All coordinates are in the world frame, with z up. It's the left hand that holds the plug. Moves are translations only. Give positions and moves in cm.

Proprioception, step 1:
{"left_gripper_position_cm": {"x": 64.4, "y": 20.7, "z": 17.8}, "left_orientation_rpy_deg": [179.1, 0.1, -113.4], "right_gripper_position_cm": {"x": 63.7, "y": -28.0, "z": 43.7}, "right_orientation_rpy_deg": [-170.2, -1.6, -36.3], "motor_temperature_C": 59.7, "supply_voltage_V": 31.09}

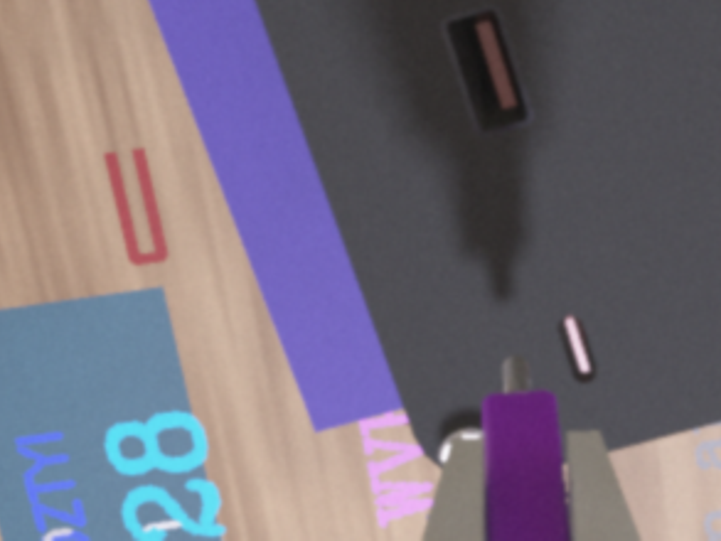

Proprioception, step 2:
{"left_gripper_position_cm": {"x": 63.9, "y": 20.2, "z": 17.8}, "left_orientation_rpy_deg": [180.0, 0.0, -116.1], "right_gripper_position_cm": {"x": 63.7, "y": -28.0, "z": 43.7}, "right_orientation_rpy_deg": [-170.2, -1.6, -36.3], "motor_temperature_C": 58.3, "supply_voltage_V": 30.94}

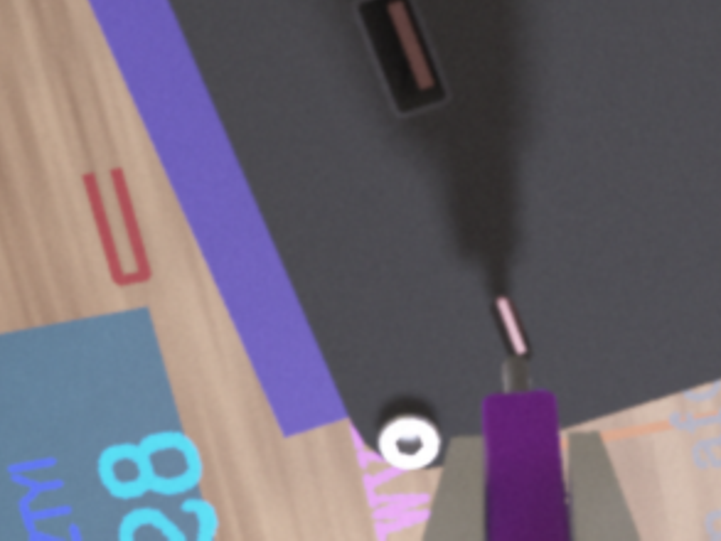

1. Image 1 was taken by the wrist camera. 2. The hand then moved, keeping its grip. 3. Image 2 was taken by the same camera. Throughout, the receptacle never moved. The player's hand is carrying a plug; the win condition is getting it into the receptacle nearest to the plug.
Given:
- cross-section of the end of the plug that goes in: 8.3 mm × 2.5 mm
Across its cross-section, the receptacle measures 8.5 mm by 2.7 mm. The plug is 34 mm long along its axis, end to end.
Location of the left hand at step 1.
{"x": 64.4, "y": 20.7, "z": 17.8}
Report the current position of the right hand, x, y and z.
{"x": 63.7, "y": -28.0, "z": 43.7}
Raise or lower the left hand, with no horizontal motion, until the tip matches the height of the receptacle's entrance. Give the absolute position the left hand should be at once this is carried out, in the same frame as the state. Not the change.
{"x": 63.9, "y": 20.2, "z": 16.9}
